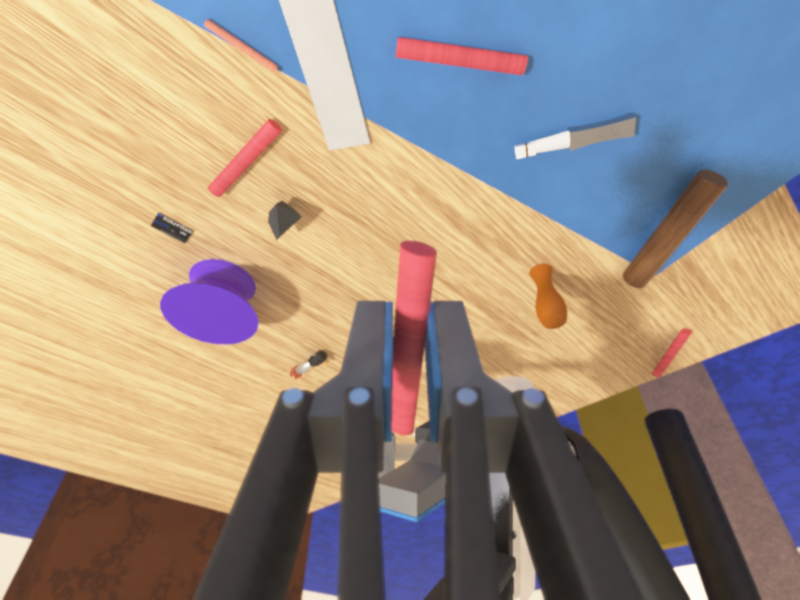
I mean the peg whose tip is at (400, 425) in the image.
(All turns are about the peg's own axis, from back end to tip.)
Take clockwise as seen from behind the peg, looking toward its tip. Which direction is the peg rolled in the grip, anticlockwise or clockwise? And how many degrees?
32° clockwise
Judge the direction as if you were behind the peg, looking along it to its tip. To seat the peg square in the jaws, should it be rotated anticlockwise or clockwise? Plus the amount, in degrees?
32° anticlockwise
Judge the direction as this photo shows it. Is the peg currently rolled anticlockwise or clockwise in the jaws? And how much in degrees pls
32° clockwise
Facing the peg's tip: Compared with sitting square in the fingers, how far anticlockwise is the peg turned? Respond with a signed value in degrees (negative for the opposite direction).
32
